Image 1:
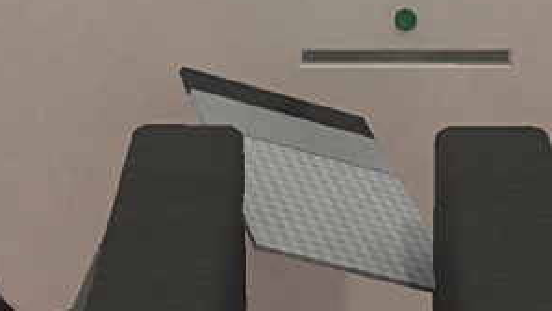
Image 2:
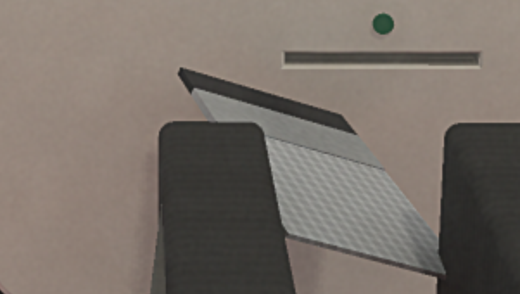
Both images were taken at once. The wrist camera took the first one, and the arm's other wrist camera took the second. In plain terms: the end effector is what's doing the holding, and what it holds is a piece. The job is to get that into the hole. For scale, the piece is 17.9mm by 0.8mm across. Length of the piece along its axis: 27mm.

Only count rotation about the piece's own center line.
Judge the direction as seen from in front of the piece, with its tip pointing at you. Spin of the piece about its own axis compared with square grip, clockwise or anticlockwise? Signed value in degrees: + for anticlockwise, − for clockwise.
+25.1
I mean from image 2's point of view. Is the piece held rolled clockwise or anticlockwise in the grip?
clockwise
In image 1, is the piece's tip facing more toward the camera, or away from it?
away
